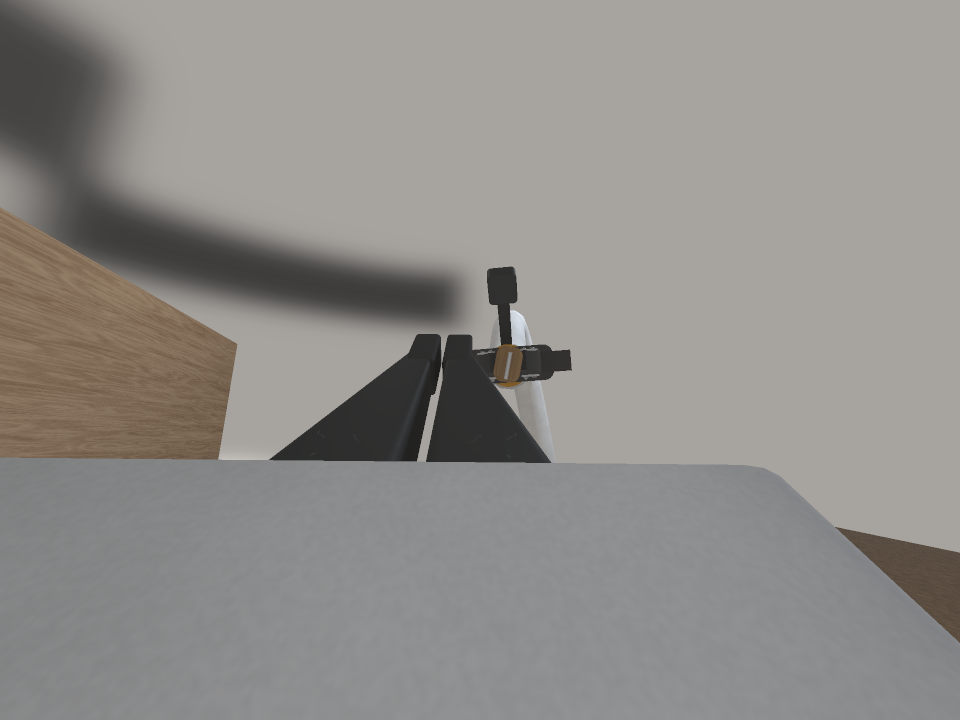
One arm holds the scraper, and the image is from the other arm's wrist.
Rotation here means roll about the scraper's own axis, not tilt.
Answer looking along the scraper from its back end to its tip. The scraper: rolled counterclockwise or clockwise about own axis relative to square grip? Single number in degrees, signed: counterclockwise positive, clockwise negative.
+14.5
